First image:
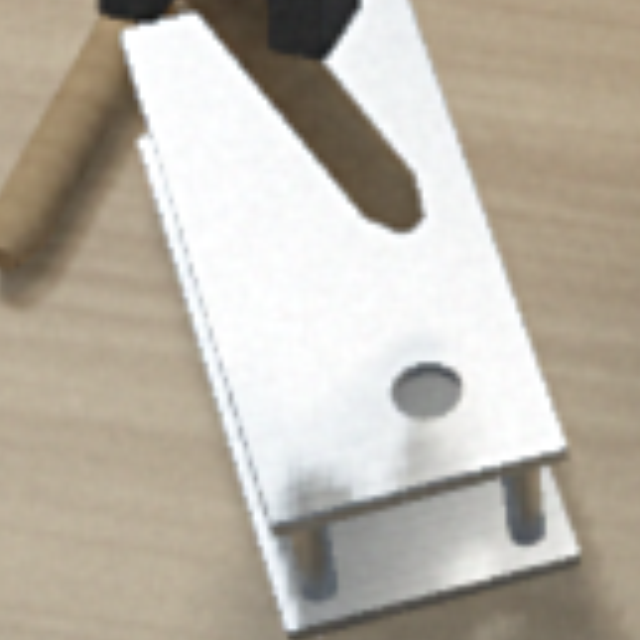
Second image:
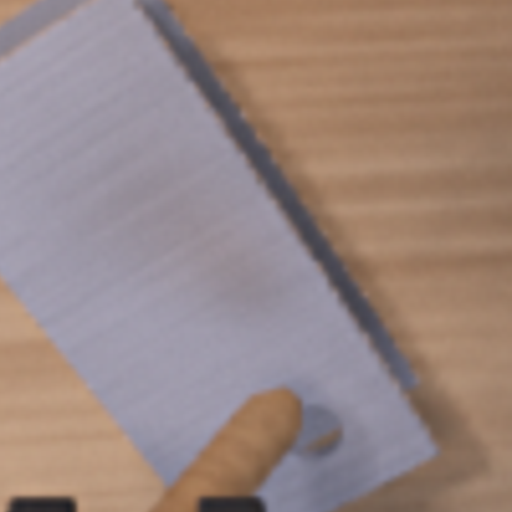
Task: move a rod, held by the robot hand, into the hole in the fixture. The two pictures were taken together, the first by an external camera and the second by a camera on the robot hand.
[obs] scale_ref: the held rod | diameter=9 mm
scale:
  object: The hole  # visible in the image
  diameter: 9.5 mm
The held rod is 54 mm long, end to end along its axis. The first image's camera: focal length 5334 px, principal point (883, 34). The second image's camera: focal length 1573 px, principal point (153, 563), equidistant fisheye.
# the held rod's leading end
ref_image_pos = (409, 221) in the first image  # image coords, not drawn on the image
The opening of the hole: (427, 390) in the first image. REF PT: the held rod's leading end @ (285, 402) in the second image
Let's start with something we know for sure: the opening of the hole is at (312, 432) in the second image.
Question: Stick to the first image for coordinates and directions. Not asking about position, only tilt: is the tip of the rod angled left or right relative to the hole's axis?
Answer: Right

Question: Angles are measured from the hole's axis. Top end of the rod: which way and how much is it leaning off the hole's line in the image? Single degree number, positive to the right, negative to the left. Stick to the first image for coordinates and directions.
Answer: -25°

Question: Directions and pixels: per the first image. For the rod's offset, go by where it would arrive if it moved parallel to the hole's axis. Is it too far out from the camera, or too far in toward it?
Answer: Too far out from the camera, 15.2 mm.

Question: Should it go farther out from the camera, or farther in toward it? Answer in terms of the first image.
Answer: Farther in toward the camera, 15.2 mm.

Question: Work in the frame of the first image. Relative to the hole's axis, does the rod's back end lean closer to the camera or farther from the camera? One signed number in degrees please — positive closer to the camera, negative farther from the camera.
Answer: -10

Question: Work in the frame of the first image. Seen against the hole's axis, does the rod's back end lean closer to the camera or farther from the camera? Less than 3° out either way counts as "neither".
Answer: Farther
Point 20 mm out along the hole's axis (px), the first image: (413, 292)
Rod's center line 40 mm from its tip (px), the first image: (242, 15)
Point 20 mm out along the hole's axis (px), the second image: (324, 505)
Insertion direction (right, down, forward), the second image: [0.00, -0.58, 0.81]
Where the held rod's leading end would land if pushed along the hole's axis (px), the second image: (278, 349)
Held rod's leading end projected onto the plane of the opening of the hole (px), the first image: (420, 298)

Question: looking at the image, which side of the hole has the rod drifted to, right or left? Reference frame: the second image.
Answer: left

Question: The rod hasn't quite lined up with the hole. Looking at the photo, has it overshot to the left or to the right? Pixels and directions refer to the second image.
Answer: It has overshot to the left.
